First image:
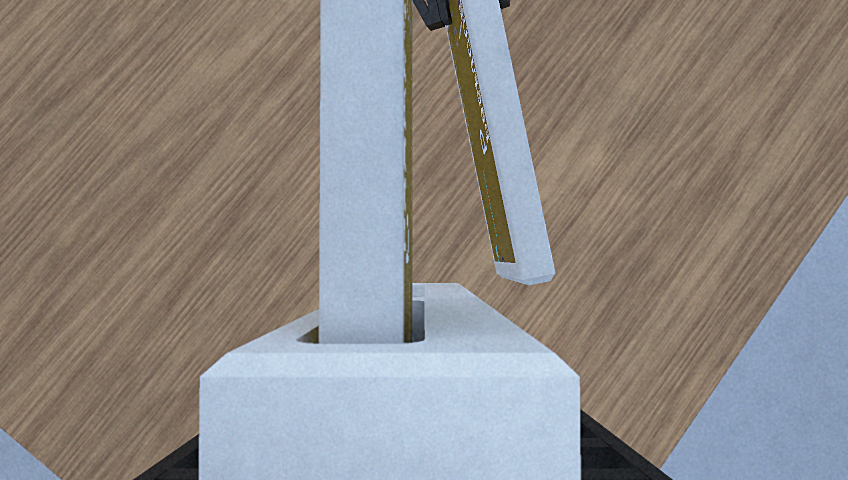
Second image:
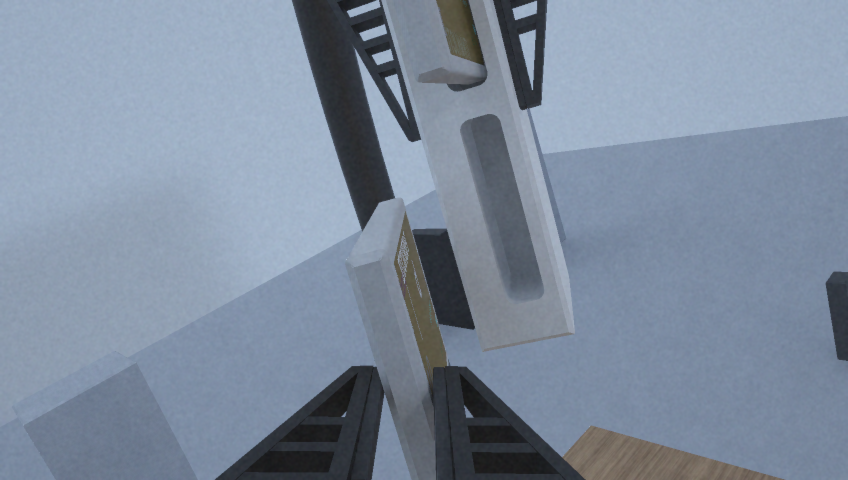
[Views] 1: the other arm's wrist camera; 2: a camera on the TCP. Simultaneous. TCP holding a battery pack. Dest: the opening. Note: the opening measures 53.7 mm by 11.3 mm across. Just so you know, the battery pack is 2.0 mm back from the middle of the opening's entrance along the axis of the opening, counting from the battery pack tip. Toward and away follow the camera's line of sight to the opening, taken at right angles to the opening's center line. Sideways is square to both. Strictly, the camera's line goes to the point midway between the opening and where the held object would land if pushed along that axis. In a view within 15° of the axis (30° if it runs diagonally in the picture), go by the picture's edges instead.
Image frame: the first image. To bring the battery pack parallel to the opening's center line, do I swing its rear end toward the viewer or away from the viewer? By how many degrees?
Away, 1°
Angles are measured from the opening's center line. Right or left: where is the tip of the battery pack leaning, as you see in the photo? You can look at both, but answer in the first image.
right
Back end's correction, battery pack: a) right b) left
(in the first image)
a
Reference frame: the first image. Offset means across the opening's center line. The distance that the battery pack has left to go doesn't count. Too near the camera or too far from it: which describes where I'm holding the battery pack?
Too far from it.
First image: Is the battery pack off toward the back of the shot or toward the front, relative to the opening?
Toward the back
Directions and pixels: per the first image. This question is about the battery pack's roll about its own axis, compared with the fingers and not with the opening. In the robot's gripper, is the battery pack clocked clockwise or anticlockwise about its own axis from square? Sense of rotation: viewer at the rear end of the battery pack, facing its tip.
Anticlockwise
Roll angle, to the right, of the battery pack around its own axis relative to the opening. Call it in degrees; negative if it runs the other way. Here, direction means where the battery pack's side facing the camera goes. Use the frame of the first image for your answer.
-1
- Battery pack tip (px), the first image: (522, 279)
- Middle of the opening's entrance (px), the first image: (399, 289)
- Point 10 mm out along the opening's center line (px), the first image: (399, 245)
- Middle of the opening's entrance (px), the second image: (502, 212)
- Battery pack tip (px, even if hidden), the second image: (413, 281)
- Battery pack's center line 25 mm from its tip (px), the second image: (412, 306)
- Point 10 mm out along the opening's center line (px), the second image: (500, 219)
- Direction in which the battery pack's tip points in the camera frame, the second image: [0.00, -0.18, 0.98]
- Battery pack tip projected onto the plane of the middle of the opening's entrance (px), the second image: (415, 279)
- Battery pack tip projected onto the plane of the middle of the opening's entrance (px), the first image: (522, 287)
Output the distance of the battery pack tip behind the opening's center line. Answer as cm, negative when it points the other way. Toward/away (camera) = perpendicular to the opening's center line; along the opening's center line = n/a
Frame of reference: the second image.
3.03
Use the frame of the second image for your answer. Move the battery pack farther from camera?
No
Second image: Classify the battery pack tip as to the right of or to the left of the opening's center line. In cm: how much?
Left, 1.21 cm
